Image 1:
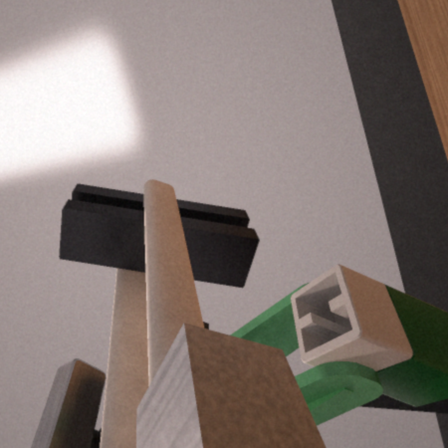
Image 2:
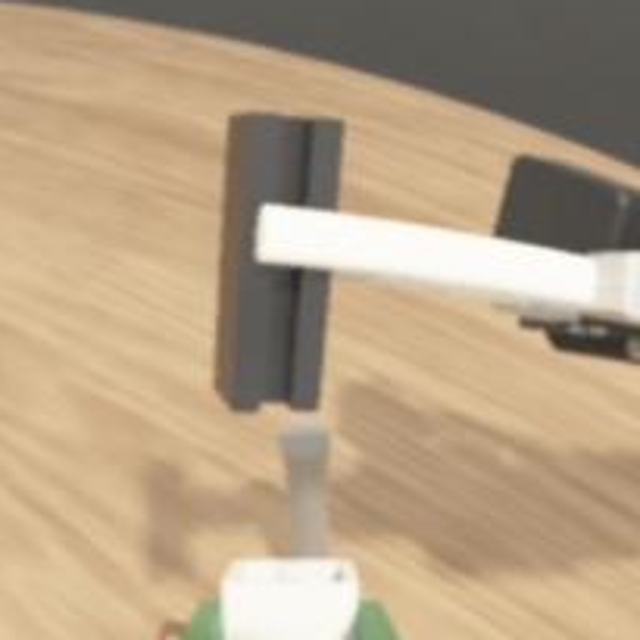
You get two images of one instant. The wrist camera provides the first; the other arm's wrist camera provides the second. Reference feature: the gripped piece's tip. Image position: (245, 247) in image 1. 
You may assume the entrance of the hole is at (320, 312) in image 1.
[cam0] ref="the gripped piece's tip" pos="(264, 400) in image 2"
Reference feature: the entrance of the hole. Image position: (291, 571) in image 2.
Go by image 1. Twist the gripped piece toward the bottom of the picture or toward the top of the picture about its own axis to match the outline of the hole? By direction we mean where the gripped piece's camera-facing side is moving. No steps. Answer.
Down

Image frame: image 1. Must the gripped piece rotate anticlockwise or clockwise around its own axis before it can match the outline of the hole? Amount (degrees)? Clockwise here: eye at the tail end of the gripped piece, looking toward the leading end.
18 degrees clockwise

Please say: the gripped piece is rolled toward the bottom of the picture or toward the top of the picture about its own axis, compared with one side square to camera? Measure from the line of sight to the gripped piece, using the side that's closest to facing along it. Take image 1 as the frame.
Down

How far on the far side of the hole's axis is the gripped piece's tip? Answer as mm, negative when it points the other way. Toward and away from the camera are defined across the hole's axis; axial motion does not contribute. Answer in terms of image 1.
-2

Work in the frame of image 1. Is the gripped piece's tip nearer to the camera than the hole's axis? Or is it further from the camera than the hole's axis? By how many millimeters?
2 mm nearer

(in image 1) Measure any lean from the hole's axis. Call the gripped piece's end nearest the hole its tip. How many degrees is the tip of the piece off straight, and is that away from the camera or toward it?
8°, toward the camera

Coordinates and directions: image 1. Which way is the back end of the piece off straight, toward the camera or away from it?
Away from the camera, by 8°.

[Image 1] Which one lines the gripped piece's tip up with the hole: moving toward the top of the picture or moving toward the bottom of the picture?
Down

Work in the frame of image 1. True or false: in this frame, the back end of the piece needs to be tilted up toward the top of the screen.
True
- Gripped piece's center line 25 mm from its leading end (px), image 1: (162, 234)
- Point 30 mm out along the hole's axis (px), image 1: (235, 276)
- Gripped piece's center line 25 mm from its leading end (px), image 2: (273, 270)
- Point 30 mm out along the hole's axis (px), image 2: (291, 408)
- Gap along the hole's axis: 31 mm
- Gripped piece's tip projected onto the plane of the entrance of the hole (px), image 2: (264, 563)
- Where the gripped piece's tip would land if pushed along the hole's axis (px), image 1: (334, 285)

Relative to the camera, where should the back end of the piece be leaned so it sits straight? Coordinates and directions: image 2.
Away from the camera

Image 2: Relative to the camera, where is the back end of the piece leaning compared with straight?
Toward the camera
